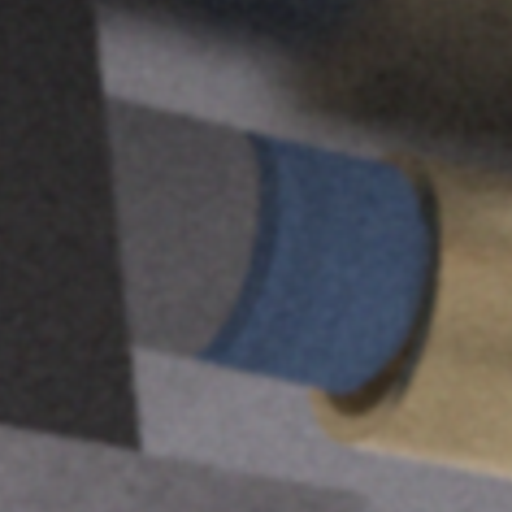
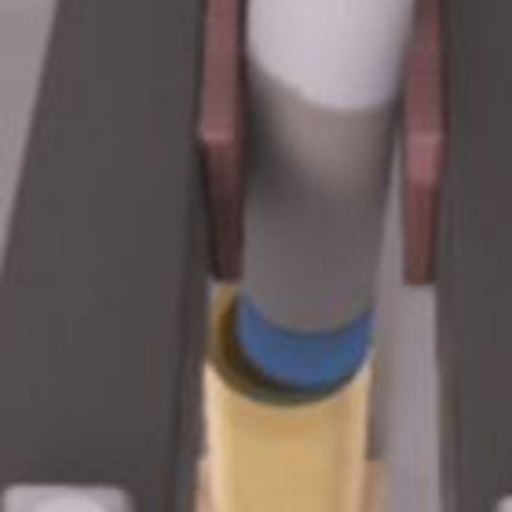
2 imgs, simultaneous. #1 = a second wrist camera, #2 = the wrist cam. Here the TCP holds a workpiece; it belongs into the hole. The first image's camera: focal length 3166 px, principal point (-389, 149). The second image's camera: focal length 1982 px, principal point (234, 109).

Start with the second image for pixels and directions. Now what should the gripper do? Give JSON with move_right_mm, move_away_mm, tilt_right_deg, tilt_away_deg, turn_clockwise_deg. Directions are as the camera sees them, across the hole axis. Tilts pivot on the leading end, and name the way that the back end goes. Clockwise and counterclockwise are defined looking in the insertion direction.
{"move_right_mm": -1.4, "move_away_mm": 0.3, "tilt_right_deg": -2, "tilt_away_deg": 0, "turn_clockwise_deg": 0}
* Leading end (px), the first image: (378, 282)
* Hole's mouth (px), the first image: (370, 297)
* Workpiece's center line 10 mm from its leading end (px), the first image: (172, 233)
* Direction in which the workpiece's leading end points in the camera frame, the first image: [0.95, 0.22, 0.21]
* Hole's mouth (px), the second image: (286, 334)
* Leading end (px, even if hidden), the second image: (304, 334)
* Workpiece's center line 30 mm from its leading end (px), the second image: (323, 95)
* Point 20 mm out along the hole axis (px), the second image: (286, 182)
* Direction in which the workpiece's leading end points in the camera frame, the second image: [-0.02, 0.63, 0.78]
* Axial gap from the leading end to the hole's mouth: 0.0003 m
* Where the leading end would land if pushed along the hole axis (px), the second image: (304, 337)
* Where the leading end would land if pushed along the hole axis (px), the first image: (385, 283)
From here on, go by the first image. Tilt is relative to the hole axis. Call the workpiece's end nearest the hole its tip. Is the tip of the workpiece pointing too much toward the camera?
No
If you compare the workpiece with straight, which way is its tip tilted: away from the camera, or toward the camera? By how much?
Away from the camera, 2 degrees
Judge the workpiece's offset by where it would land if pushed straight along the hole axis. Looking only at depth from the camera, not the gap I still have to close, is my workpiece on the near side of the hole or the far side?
It's on the near side.
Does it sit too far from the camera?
No.
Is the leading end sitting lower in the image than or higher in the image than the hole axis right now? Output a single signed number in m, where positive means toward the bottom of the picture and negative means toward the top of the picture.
-0.0007
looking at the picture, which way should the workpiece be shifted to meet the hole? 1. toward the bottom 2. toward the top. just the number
1
